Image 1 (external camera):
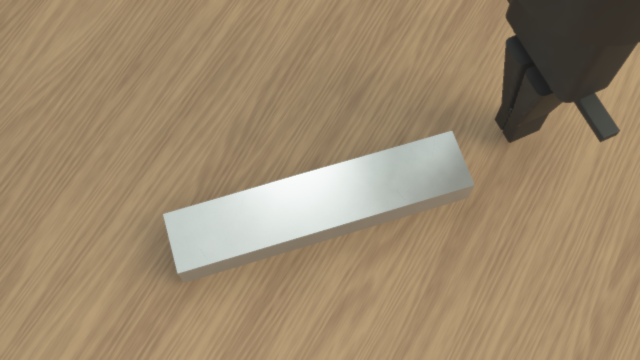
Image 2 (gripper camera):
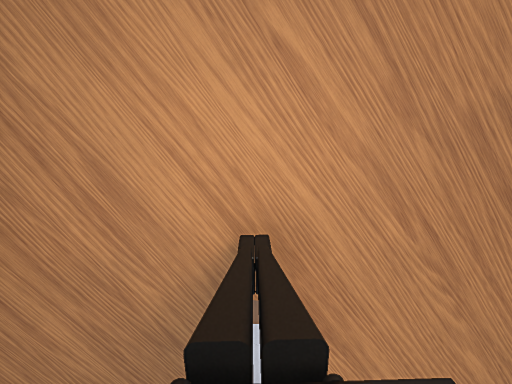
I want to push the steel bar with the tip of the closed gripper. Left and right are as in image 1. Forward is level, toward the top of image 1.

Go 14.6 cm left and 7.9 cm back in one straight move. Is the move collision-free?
No.
